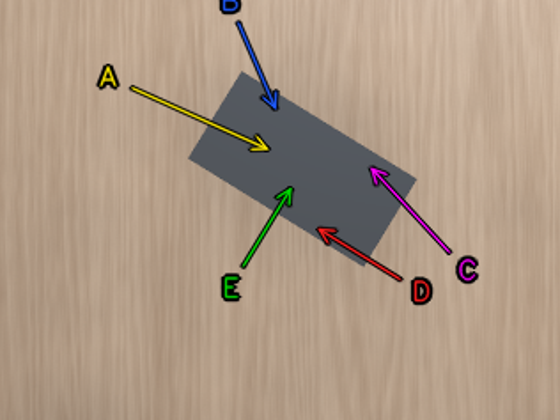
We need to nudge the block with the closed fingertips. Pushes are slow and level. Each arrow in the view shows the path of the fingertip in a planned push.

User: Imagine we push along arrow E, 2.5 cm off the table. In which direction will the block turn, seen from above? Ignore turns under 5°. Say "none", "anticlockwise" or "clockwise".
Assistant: none
